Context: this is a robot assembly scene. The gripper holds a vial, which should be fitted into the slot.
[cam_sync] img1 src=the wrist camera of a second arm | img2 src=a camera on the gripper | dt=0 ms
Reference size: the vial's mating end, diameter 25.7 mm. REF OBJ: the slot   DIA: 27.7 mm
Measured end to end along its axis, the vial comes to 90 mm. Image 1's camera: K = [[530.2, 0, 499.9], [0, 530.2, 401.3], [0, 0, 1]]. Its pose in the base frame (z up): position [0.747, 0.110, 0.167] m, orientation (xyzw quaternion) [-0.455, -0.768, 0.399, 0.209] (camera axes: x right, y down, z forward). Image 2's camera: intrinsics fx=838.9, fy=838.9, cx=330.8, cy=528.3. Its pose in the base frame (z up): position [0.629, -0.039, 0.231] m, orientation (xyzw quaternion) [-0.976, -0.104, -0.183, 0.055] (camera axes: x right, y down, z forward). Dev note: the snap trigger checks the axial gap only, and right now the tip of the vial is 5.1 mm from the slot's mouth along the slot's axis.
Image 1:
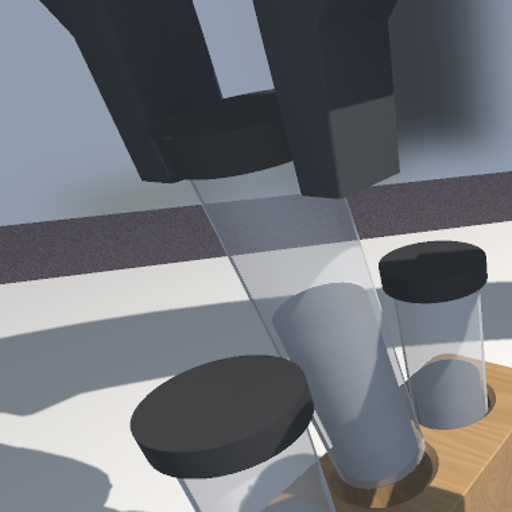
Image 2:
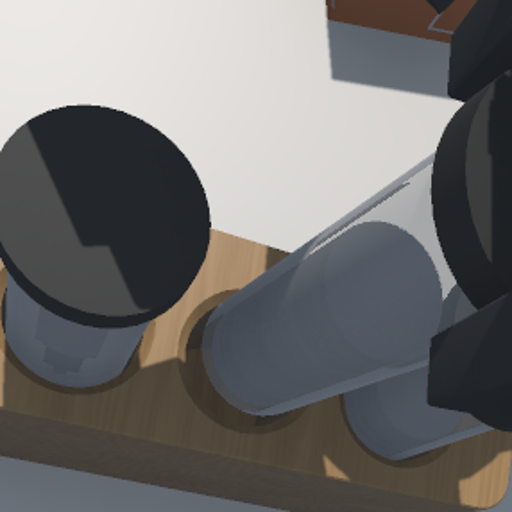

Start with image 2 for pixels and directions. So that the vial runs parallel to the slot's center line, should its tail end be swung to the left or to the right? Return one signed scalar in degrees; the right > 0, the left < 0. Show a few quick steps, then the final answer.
Tip at [258, 355]
50 mm back along its center line: [386, 291]
If it were straight, that would be at [352, 269]
The difference has a component of 35.0 px to the right
At about 5.95 px/mm, that's 35.0 / 5.95 = 5.9 mm
Its tail end leans asin(5.9 / 50) = 7° that way, so its tip points to the left
Answer: -7
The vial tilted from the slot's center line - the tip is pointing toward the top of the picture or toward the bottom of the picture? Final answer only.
up
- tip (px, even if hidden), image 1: [381, 455]
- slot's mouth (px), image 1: [385, 468]
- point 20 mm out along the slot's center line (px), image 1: [372, 414]
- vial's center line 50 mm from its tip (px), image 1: [320, 307]
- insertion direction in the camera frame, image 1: [0.04, 0.80, 0.59]
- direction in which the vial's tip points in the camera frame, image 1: [0.13, 0.74, 0.66]
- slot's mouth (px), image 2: [250, 361]
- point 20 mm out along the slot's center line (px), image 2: [280, 334]
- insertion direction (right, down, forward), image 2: [-0.37, 0.07, 0.93]
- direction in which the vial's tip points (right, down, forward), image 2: [-0.48, 0.02, 0.88]
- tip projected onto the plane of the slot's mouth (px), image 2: [251, 361]
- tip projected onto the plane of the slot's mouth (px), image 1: [384, 468]
